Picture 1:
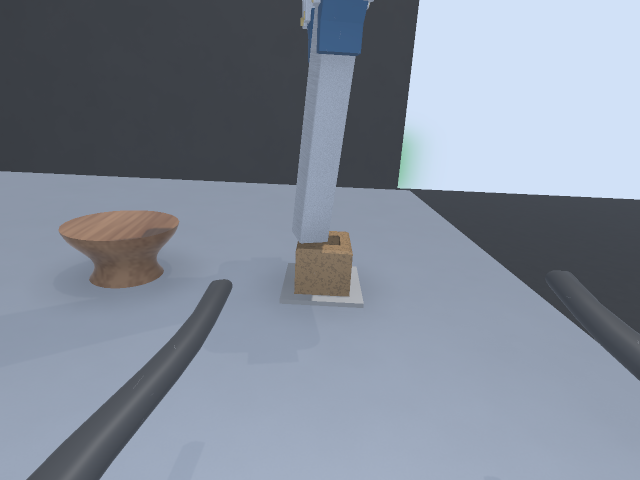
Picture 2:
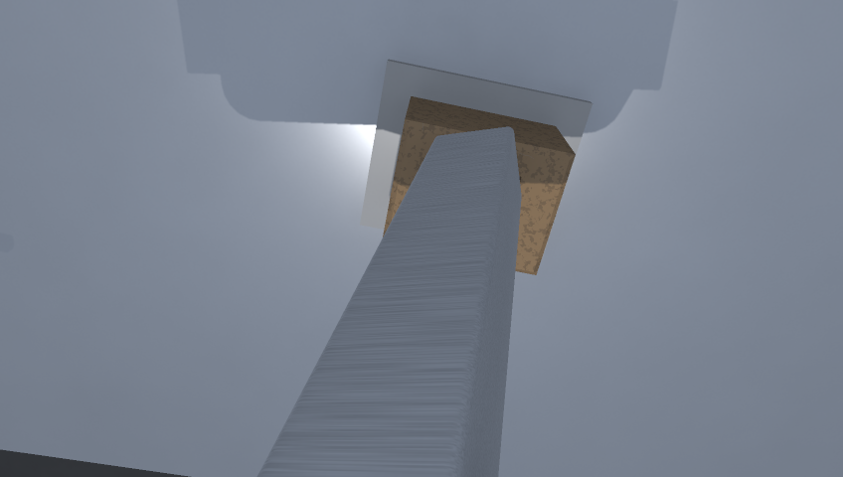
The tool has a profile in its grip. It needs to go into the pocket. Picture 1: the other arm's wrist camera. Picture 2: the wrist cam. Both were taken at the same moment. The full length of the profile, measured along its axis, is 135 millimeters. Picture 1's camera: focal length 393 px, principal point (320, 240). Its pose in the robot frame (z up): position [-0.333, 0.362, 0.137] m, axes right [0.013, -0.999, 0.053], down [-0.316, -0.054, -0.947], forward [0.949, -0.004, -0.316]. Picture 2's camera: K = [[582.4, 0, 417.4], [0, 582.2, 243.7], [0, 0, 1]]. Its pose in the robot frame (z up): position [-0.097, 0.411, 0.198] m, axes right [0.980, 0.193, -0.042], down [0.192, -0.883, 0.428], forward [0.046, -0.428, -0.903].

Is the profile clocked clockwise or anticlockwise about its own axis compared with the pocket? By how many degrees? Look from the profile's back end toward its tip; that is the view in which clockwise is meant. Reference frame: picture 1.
22° anticlockwise
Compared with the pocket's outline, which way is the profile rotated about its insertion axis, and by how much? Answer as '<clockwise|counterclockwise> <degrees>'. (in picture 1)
counterclockwise 22
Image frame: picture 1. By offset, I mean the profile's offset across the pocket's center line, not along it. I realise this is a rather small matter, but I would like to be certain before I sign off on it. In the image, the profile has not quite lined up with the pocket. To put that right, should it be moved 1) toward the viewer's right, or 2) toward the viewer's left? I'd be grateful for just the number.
1
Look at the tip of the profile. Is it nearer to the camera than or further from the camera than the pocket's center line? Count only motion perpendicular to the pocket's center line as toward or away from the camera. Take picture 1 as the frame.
Nearer
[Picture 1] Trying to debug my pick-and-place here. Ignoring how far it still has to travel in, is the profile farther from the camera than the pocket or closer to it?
Closer
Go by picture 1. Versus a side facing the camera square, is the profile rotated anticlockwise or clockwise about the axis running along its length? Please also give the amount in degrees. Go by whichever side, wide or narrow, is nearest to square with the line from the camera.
22° anticlockwise
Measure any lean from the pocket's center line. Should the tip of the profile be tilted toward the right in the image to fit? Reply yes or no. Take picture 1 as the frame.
yes
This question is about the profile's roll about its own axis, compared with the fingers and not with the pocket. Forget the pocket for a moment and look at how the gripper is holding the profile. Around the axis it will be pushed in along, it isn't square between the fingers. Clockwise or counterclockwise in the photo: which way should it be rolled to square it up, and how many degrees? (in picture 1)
clockwise, 12 degrees
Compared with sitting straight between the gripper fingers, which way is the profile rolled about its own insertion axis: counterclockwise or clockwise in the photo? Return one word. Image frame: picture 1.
counterclockwise
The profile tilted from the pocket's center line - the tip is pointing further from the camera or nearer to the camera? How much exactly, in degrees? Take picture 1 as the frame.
8° further
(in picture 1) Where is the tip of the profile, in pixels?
(309, 235)
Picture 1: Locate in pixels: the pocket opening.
(325, 239)
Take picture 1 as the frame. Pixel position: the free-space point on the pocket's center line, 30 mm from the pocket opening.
(327, 196)
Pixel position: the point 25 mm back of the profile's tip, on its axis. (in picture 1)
(313, 201)
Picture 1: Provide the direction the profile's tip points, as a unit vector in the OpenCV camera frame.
[-0.13, 0.89, 0.44]
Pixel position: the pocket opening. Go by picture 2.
(473, 205)
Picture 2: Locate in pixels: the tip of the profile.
(478, 169)
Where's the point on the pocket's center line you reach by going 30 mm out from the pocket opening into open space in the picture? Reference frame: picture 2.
(479, 255)
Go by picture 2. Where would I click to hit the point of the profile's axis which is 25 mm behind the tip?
(467, 209)
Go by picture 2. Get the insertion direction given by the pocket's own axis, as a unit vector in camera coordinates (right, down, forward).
[0.04, -0.43, 0.90]
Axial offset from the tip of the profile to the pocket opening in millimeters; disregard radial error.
2.5 mm
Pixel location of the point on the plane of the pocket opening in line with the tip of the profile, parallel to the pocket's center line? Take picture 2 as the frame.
(477, 166)
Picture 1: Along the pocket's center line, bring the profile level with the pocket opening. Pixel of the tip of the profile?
(309, 239)
